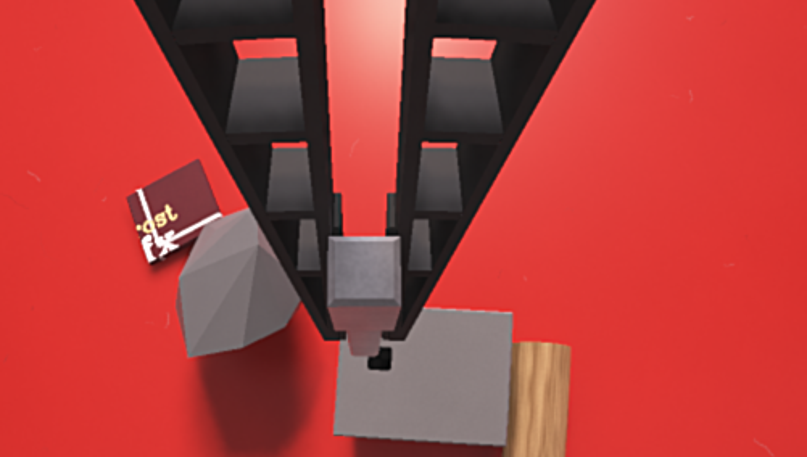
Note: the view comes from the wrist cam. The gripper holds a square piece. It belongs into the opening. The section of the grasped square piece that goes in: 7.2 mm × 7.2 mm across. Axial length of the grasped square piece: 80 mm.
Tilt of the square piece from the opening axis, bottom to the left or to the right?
Left
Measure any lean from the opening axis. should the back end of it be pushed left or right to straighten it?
left
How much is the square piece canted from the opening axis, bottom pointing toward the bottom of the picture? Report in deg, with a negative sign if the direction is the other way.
0
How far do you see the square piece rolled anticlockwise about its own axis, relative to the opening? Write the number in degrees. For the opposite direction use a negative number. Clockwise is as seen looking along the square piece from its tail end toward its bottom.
+4
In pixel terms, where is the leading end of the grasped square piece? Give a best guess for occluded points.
[364, 342]
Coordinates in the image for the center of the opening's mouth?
[379, 358]
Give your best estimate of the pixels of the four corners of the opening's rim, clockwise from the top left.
[368, 345], [392, 347], [391, 371], [366, 369]
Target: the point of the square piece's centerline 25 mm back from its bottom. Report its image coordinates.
[364, 327]
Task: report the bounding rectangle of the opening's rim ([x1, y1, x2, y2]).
[366, 345, 392, 371]
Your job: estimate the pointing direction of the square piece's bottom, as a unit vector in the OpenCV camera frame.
[-0.01, 0.06, 1.00]
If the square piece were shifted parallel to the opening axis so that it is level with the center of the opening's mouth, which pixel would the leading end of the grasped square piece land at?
[380, 358]
